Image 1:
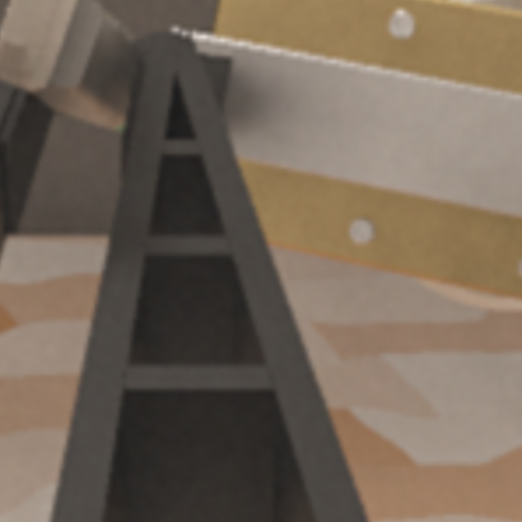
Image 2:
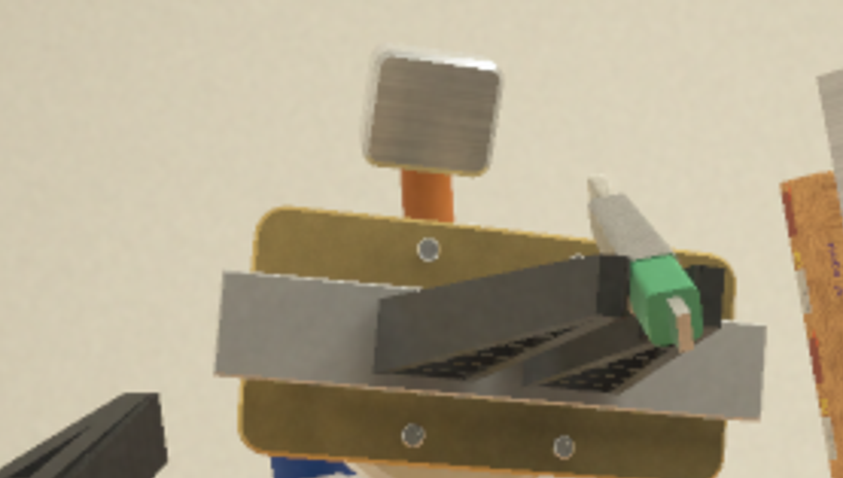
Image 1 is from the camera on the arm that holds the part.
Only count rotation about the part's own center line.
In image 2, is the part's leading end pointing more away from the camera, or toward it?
Toward
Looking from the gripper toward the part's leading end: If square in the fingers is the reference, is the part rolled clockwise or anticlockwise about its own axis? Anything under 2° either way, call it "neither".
Clockwise
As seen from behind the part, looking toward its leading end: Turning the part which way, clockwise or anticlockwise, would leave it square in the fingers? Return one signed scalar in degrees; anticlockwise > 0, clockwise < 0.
18
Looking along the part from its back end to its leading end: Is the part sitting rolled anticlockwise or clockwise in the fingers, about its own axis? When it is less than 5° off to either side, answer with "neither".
Clockwise
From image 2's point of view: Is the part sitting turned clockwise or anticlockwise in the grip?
Anticlockwise
